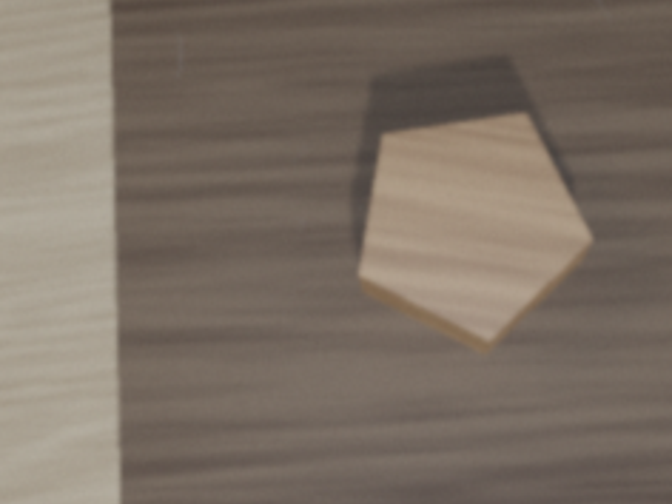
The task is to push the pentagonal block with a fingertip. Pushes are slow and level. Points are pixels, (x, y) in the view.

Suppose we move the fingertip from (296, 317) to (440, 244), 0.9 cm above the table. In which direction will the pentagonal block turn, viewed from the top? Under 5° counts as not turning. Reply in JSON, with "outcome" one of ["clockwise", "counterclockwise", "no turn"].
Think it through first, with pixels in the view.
In the view, it goes mostly right.
The center of mass is at (468, 230).
The push's line passes through the center of mass.
Pushing right, through the center of mass, slides it with almost no turn.
Answer: {"outcome": "no turn"}
